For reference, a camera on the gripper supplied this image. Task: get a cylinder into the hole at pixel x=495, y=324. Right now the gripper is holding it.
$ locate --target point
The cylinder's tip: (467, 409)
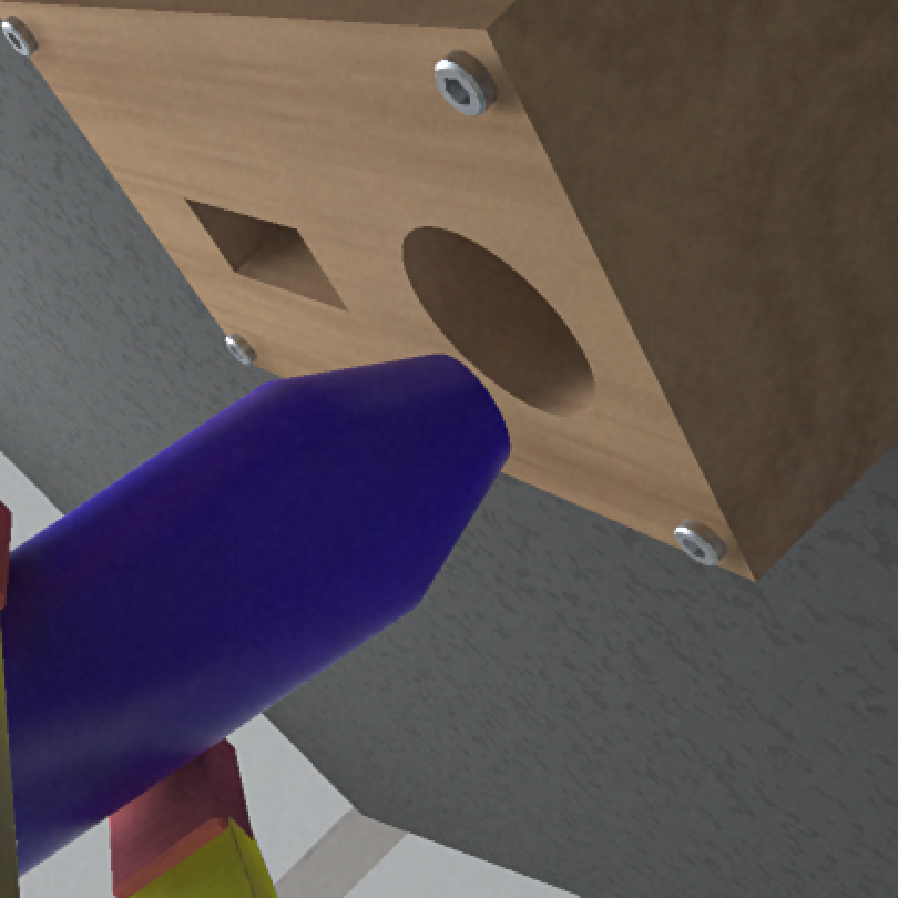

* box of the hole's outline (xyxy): [401, 226, 595, 417]
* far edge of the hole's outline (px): (464, 357)
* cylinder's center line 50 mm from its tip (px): (69, 677)
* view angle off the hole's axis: 69°
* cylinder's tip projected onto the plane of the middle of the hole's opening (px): (580, 296)
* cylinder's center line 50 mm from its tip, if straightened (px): (126, 749)

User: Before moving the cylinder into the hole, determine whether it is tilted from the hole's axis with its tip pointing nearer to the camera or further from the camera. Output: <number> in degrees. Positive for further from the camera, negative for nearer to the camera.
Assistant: 4

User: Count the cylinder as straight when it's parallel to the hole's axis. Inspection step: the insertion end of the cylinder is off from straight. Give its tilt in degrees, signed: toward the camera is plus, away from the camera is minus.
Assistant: -4°

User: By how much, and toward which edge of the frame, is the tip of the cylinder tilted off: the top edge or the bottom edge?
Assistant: 11° toward the bottom edge

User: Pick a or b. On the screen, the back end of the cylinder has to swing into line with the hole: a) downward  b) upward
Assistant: a

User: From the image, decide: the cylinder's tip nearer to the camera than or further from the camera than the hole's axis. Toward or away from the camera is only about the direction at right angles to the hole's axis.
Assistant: nearer

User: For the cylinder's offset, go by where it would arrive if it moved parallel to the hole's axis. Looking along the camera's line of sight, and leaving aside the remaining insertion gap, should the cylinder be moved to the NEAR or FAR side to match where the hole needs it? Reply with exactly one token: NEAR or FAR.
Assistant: FAR
